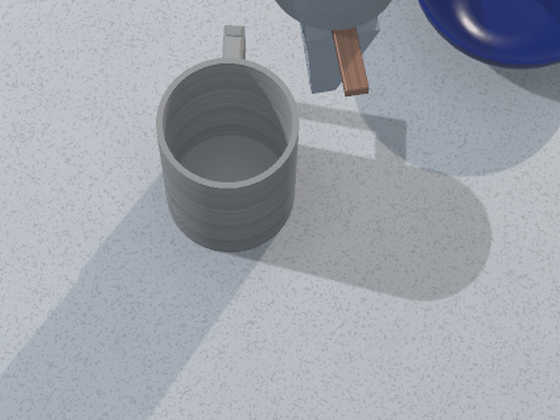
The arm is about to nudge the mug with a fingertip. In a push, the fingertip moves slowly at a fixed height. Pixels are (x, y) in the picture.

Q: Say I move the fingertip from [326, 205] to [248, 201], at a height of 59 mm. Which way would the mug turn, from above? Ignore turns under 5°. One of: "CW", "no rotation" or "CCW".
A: CW
